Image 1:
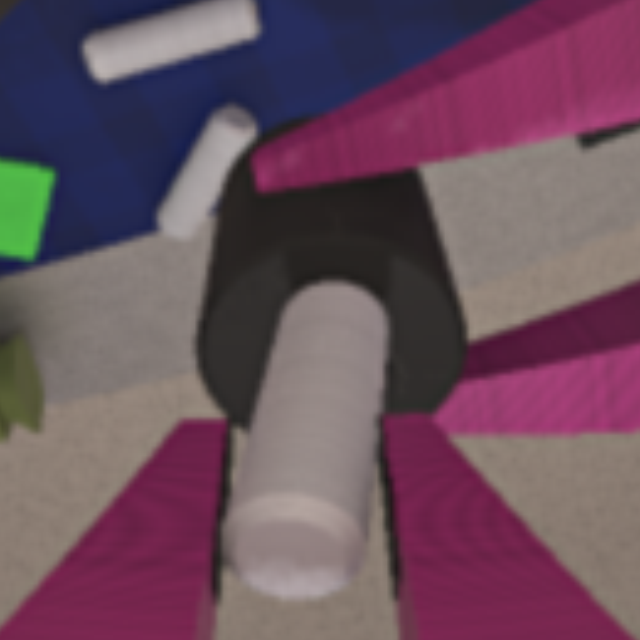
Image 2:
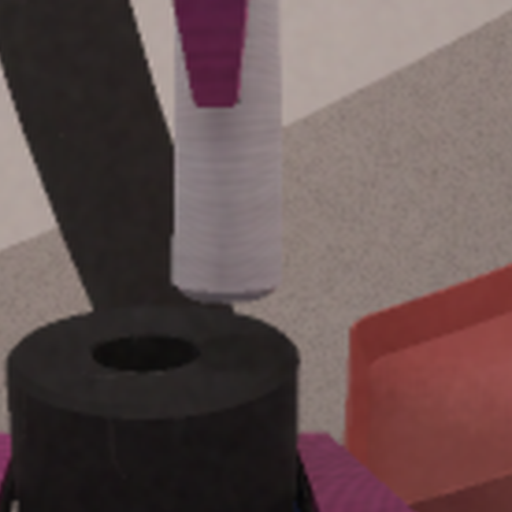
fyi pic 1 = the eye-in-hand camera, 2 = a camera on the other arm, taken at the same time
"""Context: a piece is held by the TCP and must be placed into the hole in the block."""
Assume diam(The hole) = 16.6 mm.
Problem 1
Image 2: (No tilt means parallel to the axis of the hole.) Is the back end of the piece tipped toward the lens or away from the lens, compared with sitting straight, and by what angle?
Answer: Away from the lens, 6.4°
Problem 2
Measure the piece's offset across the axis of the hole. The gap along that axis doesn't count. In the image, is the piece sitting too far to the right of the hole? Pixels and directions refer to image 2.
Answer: Yes
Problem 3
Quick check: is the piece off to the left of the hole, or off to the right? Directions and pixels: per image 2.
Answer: It's off to the right.
